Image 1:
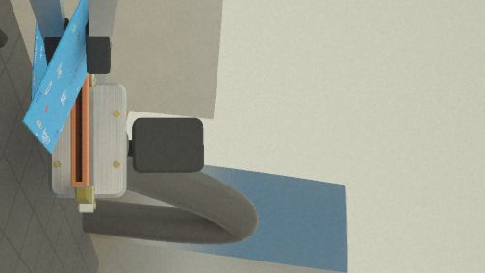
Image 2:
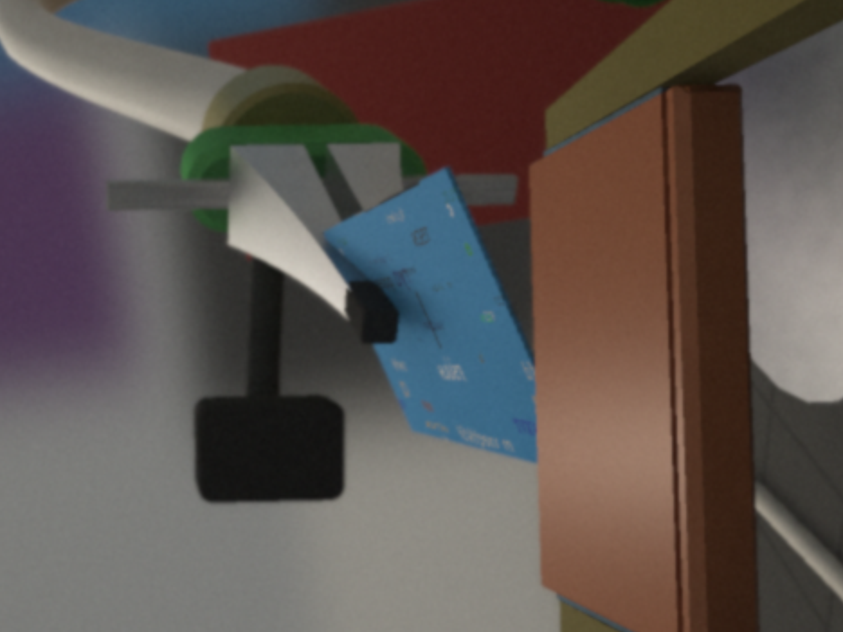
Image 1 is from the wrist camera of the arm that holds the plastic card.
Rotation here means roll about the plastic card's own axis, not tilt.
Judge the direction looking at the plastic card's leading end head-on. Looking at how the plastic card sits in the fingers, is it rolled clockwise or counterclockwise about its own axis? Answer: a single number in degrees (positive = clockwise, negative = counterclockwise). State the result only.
-24

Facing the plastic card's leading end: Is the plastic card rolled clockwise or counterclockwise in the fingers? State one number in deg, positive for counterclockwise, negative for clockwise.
24
